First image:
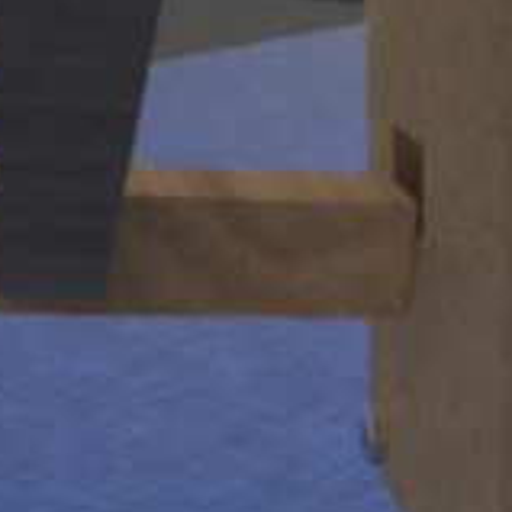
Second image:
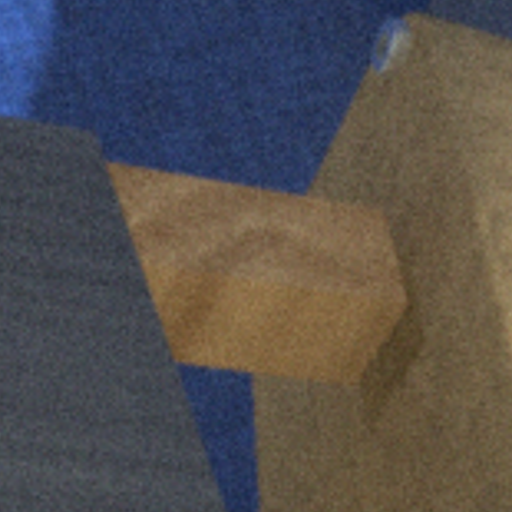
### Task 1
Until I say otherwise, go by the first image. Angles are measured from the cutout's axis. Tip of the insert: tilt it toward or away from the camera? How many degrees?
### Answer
Toward, 2°
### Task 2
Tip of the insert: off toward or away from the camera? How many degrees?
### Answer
Away, 2°
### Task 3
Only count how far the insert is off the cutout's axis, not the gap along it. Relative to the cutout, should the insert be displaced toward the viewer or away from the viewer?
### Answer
Toward the viewer
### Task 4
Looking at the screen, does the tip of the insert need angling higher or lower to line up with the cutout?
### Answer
Higher
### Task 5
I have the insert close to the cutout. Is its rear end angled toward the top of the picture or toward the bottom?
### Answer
Top
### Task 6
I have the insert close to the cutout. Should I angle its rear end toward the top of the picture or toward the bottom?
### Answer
Bottom
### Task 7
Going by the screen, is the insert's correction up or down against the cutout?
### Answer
The correction is up on the screen.
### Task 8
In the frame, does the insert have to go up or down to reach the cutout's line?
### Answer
It has to go up in the frame.
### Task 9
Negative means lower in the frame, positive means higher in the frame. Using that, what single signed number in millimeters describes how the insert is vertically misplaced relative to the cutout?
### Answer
-4.9 mm
